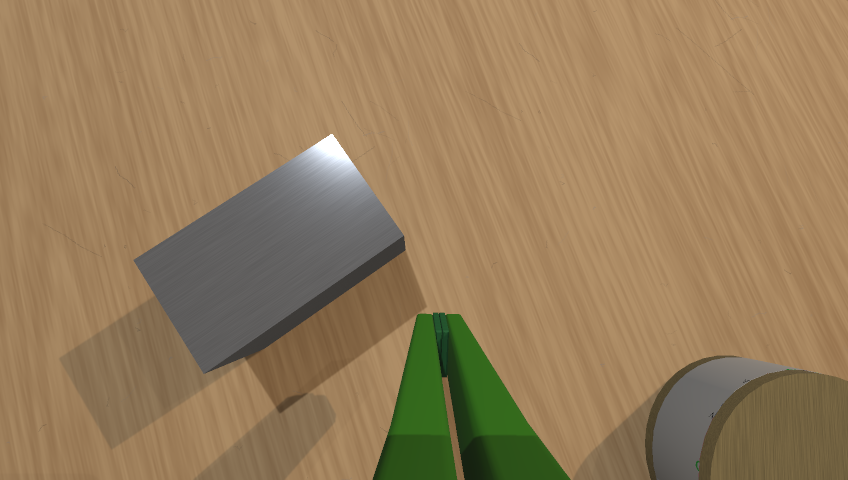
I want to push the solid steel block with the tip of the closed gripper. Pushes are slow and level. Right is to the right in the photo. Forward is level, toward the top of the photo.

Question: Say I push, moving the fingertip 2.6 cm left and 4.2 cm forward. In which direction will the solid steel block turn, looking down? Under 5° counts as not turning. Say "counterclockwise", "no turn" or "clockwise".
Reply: counterclockwise

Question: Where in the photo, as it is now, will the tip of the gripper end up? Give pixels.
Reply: (365, 215)

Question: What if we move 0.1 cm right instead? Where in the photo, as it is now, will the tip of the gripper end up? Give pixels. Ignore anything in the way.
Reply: (442, 333)

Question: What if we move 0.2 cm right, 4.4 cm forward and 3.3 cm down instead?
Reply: (436, 225)

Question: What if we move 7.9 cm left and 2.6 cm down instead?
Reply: (243, 326)

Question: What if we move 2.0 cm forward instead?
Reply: (437, 275)
